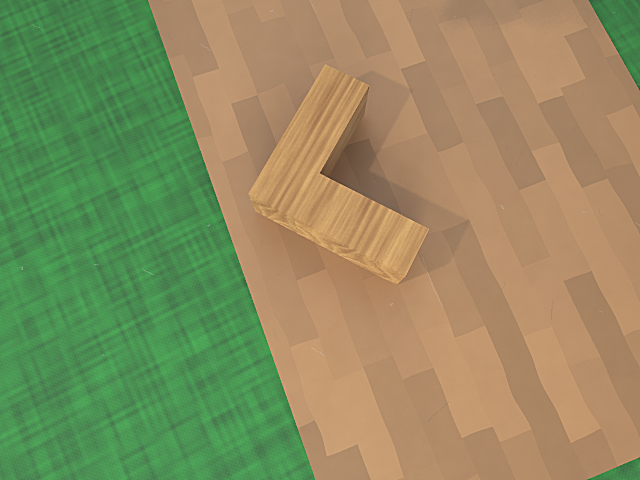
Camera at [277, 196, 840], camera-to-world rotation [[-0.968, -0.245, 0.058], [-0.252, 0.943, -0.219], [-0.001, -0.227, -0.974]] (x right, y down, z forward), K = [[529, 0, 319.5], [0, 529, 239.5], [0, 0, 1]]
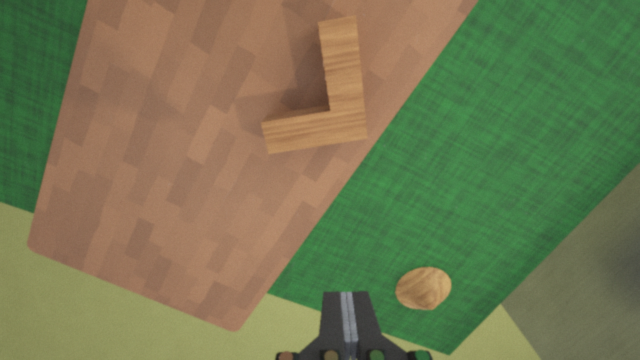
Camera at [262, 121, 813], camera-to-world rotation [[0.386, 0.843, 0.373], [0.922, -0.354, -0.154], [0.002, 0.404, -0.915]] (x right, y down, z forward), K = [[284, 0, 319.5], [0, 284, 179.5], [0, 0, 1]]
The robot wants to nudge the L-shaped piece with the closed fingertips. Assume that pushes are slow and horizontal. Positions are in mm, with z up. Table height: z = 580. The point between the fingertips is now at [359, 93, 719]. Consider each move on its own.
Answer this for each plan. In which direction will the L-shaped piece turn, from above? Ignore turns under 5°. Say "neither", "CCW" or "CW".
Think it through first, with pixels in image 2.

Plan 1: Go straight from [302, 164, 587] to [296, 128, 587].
Center of mass: [325, 101]
Path: [391, 83] to [345, 94]
The line of the push goes through the center of mass.
That leaves almost no lever to turn it.
Answer: neither

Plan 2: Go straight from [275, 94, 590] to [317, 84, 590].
Center of mass: [325, 101]
Path: [292, 87] to [303, 141]
Looking along the push, its line passes 23 mm right of the center of mass.
Pushing on the right turns it counterclockwise.
Answer: CCW

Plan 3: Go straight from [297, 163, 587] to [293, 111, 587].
Center of mass: [325, 101]
Path: [389, 77] to [323, 99]
The line of the push goes through the center of mass.
That leaves almost no lever to turn it.
Answer: neither
